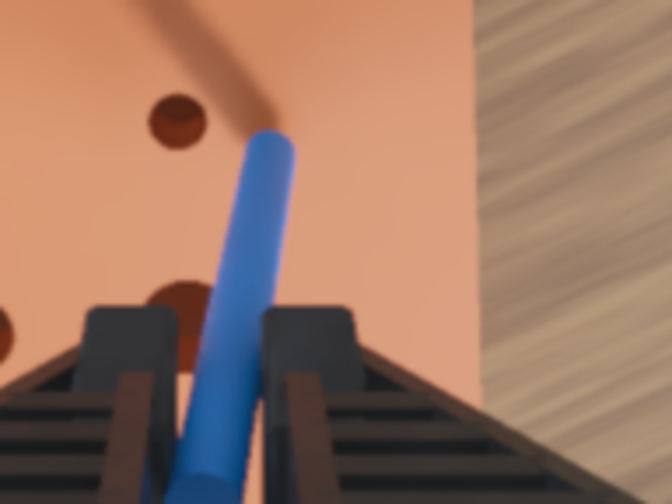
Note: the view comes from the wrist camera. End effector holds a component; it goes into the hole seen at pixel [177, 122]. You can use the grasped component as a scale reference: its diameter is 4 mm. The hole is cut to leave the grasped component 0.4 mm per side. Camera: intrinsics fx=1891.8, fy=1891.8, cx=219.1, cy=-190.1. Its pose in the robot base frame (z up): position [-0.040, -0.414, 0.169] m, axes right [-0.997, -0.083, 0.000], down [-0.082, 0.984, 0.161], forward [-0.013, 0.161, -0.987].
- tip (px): (270, 155)
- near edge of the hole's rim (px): (177, 92)
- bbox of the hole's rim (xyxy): [147, 93, 207, 150]
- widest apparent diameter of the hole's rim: 60 px
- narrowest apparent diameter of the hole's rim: 58 px
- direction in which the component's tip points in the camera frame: [0.09, -0.18, 0.98]
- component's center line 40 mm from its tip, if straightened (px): (289, 399)
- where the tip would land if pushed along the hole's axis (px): (269, 144)
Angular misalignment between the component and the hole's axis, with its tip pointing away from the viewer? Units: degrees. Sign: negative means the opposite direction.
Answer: -1
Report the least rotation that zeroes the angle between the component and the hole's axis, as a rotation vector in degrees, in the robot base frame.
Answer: [1, -5, 0]
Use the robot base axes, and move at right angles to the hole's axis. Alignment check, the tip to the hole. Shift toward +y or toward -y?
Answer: -y
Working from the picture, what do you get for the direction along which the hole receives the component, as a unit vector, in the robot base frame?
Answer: [0.00, 0.00, -1.00]
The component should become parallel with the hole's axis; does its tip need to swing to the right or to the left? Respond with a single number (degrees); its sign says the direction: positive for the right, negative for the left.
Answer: -5
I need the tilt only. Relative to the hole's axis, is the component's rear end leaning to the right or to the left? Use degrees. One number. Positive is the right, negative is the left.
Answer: -5
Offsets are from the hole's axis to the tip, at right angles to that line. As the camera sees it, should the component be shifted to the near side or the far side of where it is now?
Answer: the near side
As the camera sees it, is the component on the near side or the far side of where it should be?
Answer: the far side
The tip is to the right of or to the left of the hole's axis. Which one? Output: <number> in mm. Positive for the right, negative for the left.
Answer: 7.1
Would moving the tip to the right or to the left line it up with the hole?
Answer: left
